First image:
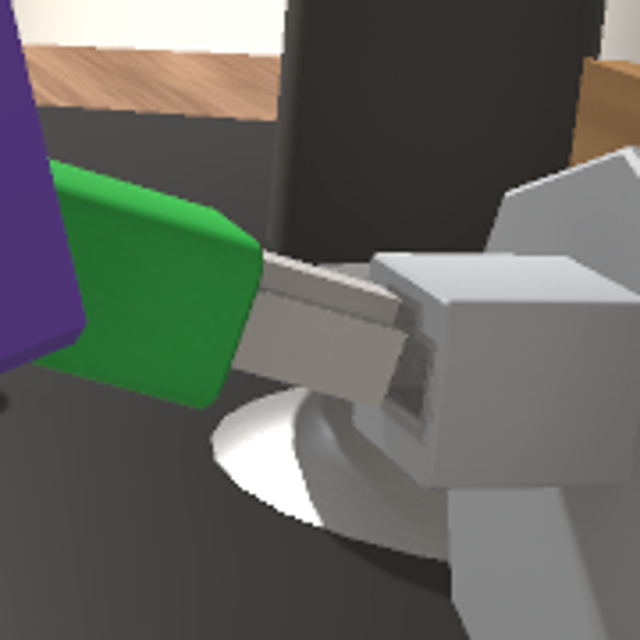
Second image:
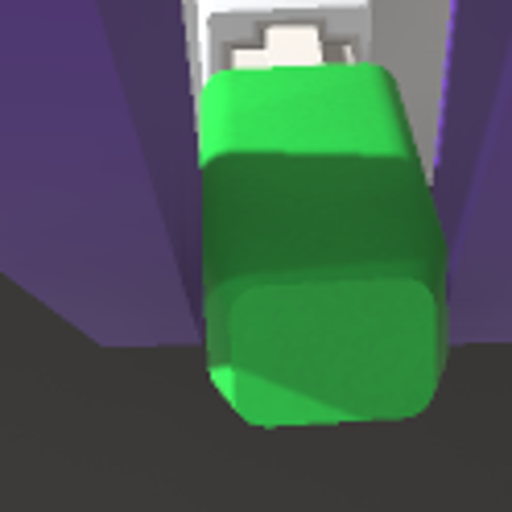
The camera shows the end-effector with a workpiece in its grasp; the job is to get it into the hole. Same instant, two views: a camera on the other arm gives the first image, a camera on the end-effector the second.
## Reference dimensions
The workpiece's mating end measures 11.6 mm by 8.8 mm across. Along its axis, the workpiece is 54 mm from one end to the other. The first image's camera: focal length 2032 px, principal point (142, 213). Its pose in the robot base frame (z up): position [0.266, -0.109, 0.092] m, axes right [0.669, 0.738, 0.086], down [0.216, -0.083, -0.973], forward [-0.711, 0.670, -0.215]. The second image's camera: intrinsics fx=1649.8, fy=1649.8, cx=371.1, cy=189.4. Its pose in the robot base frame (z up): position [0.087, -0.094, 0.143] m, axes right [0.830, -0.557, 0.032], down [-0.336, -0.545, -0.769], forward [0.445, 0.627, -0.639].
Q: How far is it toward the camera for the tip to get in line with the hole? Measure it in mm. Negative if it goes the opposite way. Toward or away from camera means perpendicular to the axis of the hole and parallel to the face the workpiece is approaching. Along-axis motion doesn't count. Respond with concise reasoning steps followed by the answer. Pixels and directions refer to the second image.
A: The second image: tip at (292, 77), hole at (289, 73)
The first image: tip at (371, 353), hole at (397, 367)
Let g be the gap along the axis, d the offset away from the second image's camera, and s the offset to the right in the second image
s ≈ 0.2 mm
In the second image it looks 0.5 mm out along the axis: 0.59 g + 0.81 d = 0.5
In the first image it looks 2.2 mm out along the axis: 0.92 g + 0.07 d - 0.4 s = 2.2
Solving: g = 2.6 mm, d = -1.3 mm
Answer: -1.3
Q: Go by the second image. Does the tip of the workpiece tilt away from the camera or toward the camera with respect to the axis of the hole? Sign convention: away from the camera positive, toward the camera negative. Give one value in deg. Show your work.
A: If it were straight, the workpiece would be seen about 36° from end-on
It's seen about 21° from end-on
Its back end leans 36 - 21 = 15° toward the camera, so its tip points away from the camera
Answer: 15
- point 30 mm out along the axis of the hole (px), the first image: (59, 367)
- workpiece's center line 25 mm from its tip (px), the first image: (103, 276)
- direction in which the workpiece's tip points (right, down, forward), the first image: [0.92, 0.28, 0.29]
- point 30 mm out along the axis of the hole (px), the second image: (321, 270)
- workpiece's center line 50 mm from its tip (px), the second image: (329, 324)
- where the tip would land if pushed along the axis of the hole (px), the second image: (289, 63)
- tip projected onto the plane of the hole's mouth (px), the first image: (398, 353)
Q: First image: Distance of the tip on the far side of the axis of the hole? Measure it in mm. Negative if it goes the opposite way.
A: -0.4
